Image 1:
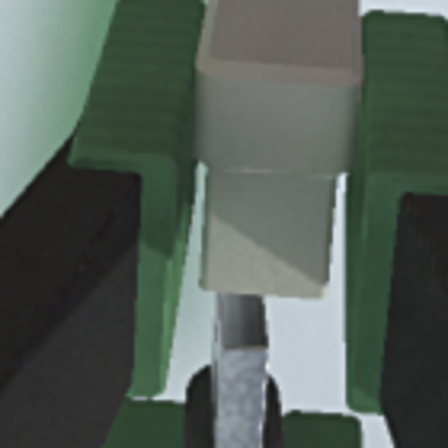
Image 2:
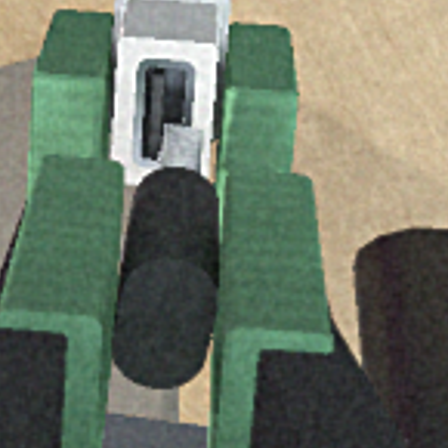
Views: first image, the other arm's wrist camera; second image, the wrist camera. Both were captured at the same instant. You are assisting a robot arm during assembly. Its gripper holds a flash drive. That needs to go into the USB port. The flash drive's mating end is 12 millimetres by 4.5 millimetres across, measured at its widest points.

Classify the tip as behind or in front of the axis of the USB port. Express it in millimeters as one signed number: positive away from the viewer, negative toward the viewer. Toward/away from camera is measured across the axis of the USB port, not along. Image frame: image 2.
4.5
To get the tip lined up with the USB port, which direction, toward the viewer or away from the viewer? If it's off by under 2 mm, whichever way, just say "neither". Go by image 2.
Toward
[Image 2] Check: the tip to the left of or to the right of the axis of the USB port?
Right
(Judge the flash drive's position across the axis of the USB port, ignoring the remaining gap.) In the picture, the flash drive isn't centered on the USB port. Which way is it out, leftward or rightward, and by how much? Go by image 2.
Rightward, 2.0 mm
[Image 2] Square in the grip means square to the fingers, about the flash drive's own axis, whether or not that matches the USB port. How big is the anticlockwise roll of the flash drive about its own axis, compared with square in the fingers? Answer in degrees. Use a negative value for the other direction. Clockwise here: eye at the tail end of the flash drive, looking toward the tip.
-7
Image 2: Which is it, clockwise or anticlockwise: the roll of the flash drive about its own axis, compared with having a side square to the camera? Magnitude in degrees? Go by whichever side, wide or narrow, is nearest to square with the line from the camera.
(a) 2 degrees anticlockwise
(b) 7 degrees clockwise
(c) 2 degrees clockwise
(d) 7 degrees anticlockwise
b
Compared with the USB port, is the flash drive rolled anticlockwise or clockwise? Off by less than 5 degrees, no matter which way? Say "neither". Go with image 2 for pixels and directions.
Clockwise
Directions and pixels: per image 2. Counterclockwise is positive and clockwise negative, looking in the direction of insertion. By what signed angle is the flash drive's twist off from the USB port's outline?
-7°
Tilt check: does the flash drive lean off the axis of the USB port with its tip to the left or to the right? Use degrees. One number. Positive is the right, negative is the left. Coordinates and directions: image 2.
0
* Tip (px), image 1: (242, 304)
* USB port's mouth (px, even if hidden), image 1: (267, 230)
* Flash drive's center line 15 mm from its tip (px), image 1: (232, 434)
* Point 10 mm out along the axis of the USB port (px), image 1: (261, 317)
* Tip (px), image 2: (174, 170)
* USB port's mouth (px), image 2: (163, 114)
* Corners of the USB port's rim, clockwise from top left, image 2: (146, 66), (186, 69), (180, 161), (140, 158)
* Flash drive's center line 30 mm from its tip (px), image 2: (164, 321)
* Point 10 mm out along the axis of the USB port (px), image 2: (159, 153)
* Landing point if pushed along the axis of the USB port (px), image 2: (176, 149)
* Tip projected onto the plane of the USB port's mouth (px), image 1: (245, 258)
